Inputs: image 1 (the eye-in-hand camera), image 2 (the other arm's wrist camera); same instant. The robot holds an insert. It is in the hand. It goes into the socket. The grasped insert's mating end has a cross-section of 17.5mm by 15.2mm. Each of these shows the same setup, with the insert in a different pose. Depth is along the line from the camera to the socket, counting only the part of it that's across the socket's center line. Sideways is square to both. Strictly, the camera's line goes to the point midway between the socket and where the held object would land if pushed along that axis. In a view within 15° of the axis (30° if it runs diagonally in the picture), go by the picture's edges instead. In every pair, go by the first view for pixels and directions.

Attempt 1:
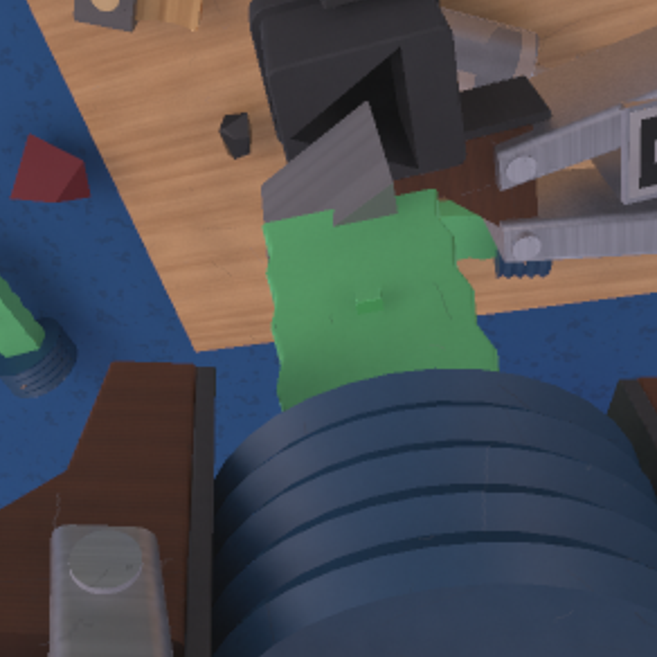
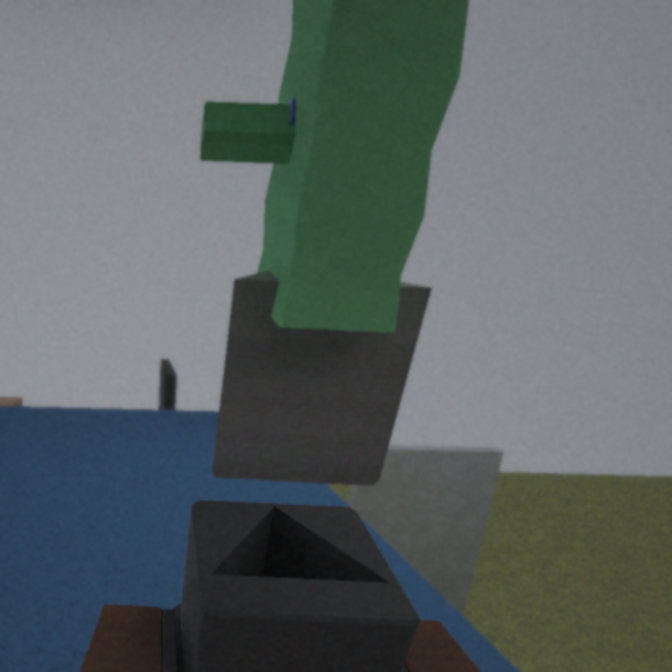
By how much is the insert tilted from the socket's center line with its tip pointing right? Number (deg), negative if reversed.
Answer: 0
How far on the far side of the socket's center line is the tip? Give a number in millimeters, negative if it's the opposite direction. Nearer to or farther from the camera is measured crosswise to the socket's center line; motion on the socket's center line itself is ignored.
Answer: +0.6
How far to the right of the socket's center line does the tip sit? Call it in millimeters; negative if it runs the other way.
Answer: -5.5
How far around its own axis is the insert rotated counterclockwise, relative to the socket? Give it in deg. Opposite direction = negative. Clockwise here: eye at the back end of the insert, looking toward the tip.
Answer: -1

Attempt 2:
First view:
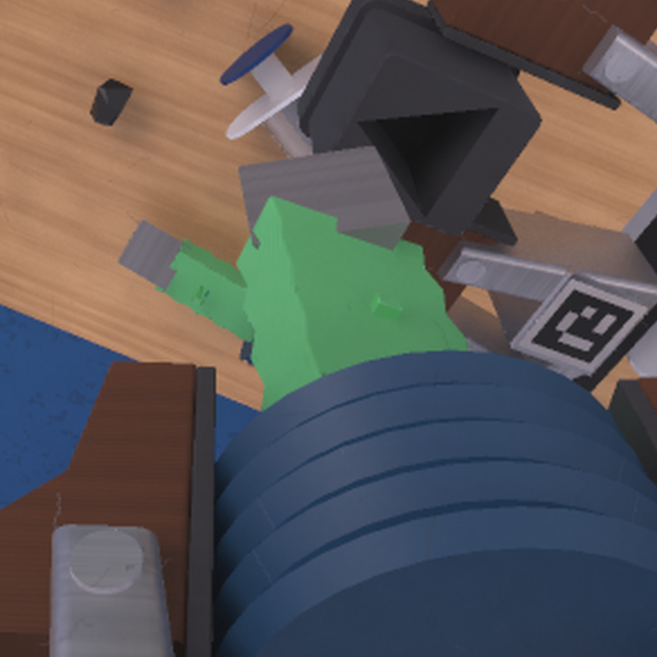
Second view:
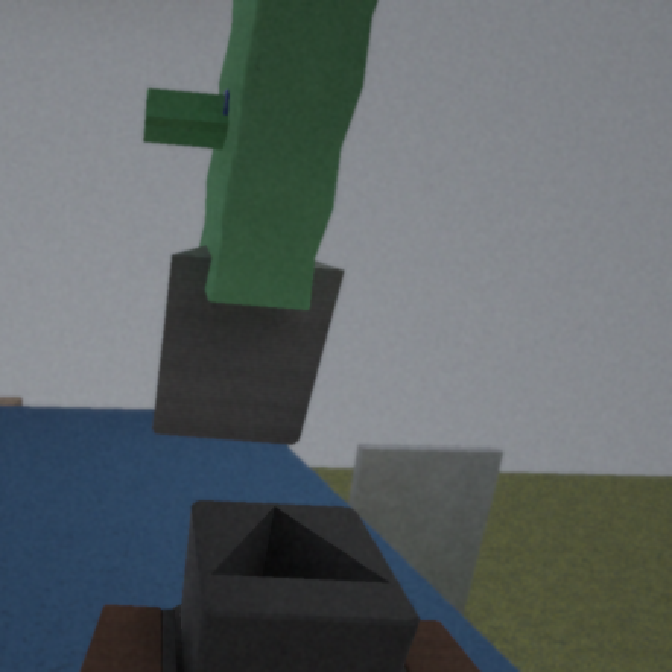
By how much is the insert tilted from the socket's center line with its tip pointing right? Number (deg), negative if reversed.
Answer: -5
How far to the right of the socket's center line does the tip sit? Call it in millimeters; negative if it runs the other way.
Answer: -16.3
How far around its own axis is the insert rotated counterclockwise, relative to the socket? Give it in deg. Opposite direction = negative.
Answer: +1

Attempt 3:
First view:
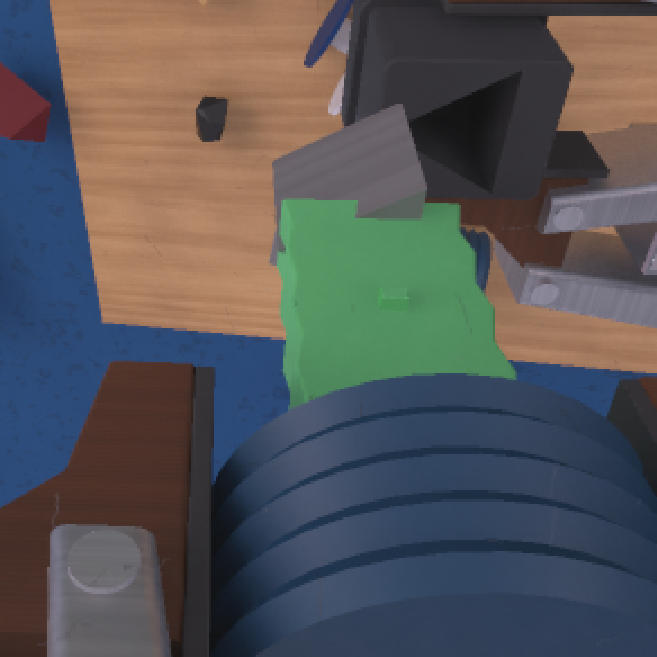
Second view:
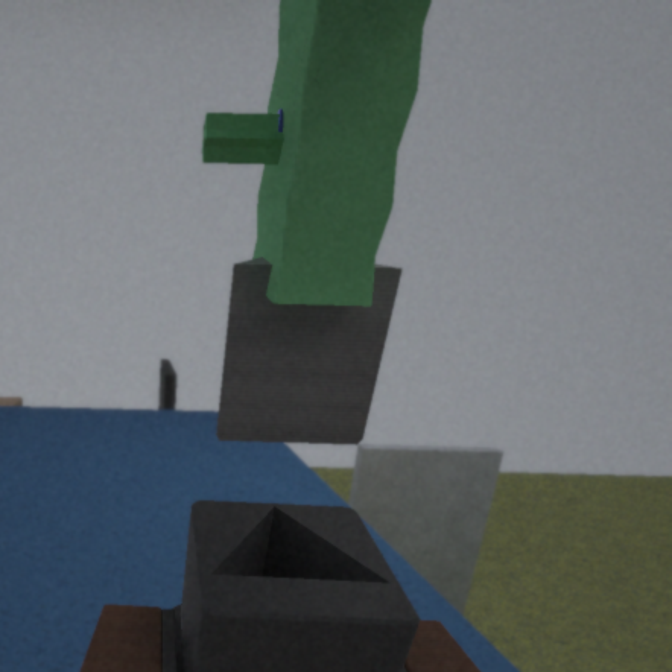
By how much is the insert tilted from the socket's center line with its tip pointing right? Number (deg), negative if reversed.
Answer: 0
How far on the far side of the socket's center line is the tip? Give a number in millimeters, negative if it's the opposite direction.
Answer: -6.7
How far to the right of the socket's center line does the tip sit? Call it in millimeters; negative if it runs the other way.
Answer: -14.9
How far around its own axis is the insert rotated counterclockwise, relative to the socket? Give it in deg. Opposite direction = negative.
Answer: 0

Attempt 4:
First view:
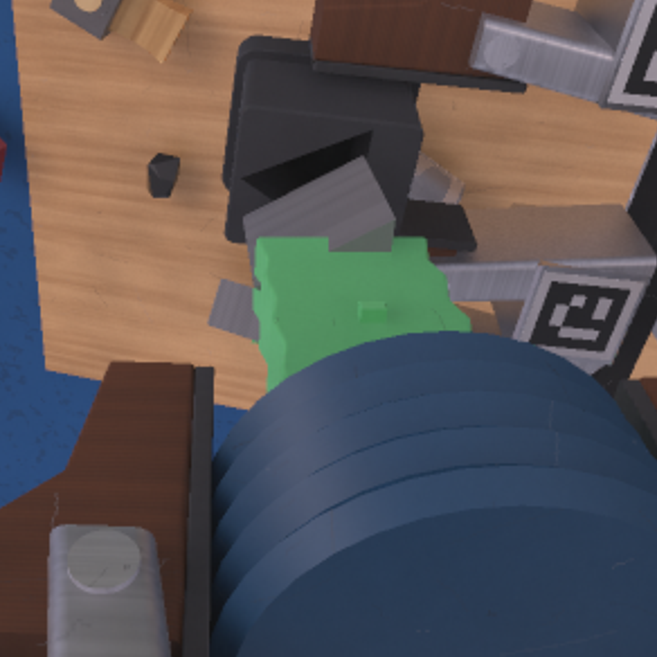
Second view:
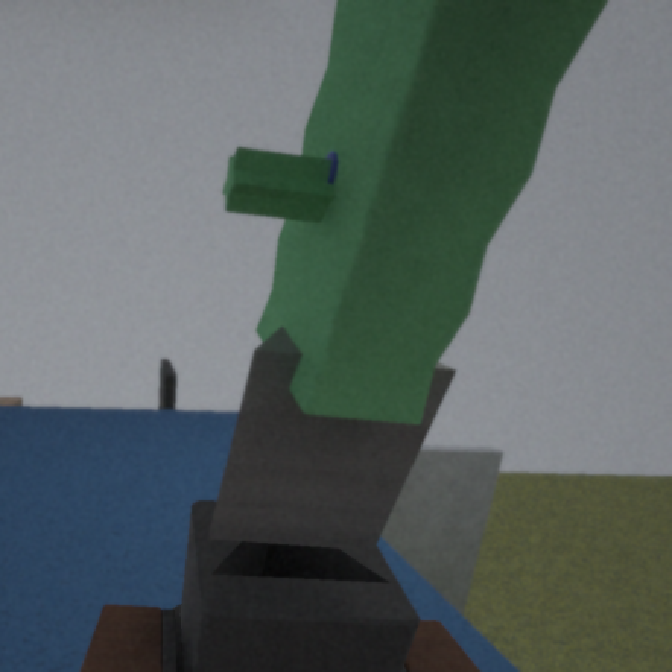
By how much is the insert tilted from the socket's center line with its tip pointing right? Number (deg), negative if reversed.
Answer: -7
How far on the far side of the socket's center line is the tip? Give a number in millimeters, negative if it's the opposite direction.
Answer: +1.9
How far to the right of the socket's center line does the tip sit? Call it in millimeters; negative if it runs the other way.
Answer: -0.4
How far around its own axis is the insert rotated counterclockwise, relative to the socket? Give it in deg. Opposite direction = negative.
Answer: +5
